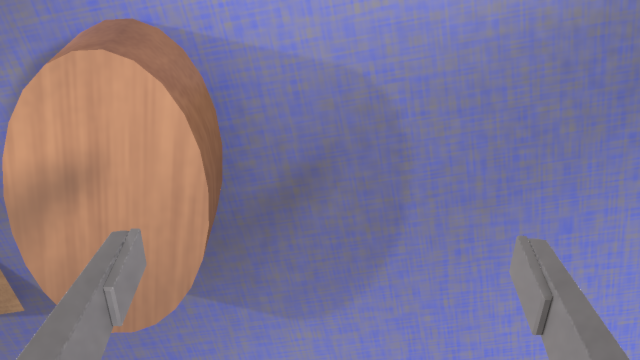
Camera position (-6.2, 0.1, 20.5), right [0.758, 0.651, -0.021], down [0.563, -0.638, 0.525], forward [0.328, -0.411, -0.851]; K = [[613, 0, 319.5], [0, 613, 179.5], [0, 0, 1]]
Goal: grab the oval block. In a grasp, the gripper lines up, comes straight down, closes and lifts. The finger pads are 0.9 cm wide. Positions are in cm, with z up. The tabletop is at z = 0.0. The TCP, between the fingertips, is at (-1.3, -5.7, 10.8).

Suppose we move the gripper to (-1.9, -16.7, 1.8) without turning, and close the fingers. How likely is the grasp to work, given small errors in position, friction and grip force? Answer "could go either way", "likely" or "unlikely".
likely
